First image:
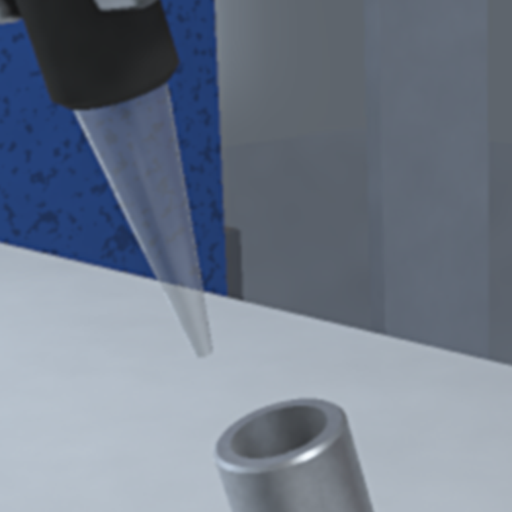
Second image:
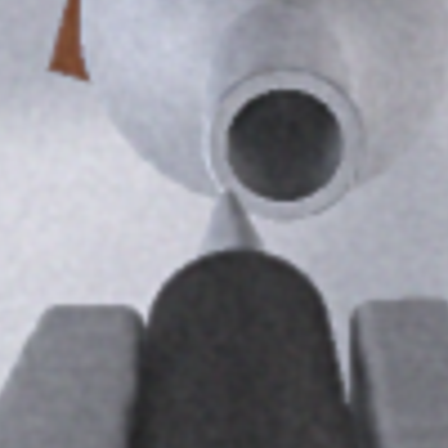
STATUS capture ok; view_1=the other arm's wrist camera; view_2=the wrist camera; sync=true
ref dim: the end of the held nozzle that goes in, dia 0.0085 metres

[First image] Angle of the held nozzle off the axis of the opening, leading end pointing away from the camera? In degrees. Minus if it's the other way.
2
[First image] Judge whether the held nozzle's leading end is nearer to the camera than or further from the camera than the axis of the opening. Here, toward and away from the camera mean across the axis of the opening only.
Further
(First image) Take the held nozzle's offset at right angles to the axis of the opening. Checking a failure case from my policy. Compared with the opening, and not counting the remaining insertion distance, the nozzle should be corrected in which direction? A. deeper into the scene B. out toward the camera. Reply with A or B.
B
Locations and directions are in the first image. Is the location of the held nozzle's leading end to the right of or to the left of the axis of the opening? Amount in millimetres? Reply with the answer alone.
4 mm left
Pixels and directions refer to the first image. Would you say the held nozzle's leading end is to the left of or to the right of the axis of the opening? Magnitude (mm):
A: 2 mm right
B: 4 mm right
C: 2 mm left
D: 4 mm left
D
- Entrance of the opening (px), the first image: (278, 431)
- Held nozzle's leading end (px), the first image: (204, 353)
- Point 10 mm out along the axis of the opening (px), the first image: (250, 338)
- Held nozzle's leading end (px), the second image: (227, 200)
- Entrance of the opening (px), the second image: (284, 145)
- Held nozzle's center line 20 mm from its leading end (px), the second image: (234, 292)
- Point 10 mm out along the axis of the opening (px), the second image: (288, 178)
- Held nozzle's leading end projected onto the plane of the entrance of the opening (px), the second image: (227, 169)
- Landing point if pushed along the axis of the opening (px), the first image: (231, 435)
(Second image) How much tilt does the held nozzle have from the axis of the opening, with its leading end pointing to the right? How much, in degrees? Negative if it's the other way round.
-2
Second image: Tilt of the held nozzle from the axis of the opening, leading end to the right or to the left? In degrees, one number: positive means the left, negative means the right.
2
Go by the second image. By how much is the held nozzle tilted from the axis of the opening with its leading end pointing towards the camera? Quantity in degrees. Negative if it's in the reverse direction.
2
